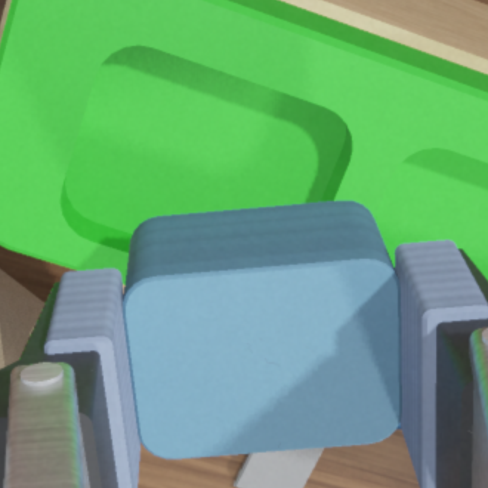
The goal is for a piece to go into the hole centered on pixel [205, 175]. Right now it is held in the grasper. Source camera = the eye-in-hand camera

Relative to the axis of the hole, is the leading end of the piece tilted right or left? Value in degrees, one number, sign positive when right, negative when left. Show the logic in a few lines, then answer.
Leading end at [256, 293]
20 mm back along its center line: [264, 352]
If it were straight, that would be at [264, 352]
The difference has a component of 0.0 px right
At about 7.49 px/mm, that's 0.0 / 7.49 = 0.0 mm
Its rear end leans asin(0.0 / 20) = 0° that way
=> 0
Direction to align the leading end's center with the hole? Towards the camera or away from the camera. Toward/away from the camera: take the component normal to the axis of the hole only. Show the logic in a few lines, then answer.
Leading end at [256, 293], hole at [205, 175]
Gap along the axis ≈ 11.0 mm
Pushed straight in, it lands at [253, 266]
Its miss has a component of 94.2 px away from the camera
Scale that way ≈ 6.18 px/mm
Offset = 94.2 / 6.18 = 15.2 mm
=> Towards
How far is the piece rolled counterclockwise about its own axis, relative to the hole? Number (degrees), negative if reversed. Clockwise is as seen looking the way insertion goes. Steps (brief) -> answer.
Across its leading end, its midline runs from [139, 303] to [374, 284]
Matched to the hole, that would run from [144, 258] to [365, 328]
So it's rolled about 24° counterclockwise
=> 24
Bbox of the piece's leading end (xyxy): [129, 199, 375, 381]
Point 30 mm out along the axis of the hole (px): [207, 247]
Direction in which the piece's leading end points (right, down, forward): [-0.01, -0.47, 0.89]
